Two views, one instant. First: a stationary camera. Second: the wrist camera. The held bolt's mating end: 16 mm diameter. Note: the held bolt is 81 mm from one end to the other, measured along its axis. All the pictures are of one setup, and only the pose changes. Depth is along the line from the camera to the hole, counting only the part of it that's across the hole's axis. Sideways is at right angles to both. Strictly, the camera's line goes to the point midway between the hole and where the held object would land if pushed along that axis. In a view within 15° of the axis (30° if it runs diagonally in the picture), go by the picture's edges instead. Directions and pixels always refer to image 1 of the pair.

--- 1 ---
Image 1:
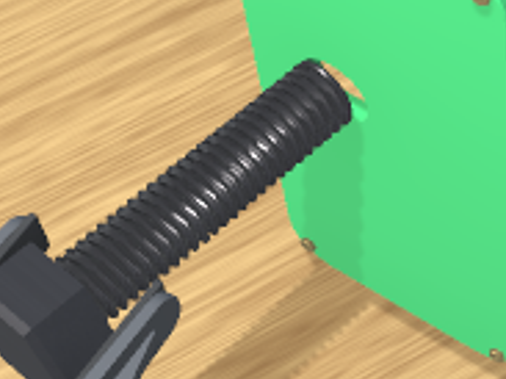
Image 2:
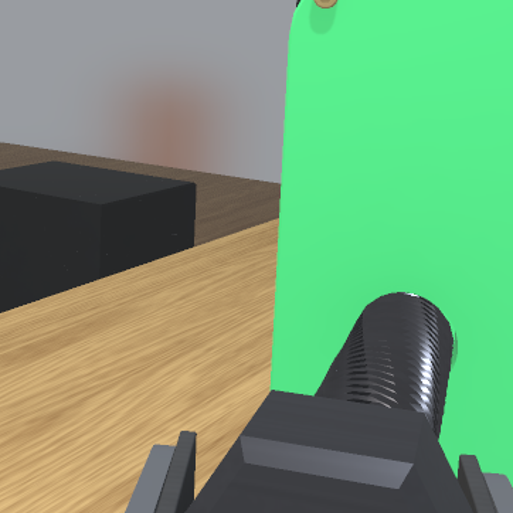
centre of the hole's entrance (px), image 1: (333, 90)
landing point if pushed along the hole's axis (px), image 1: (331, 84)
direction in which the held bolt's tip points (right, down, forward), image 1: [0.65, -0.62, 0.44]

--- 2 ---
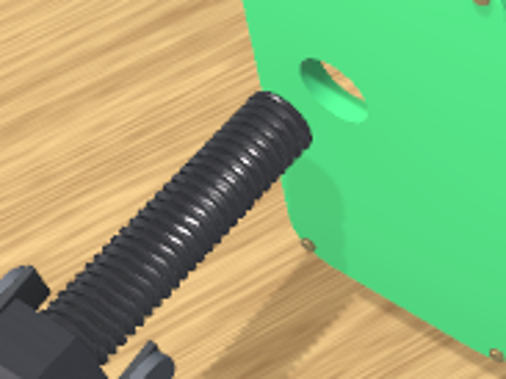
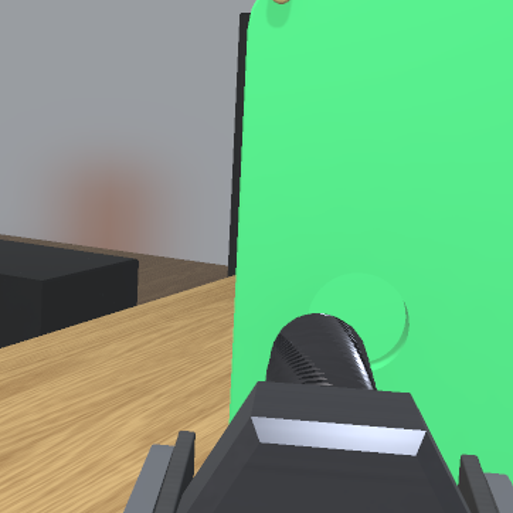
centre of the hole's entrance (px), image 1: (333, 90)
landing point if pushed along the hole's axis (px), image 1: (309, 89)
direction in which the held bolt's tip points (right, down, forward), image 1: [0.55, -0.69, 0.48]
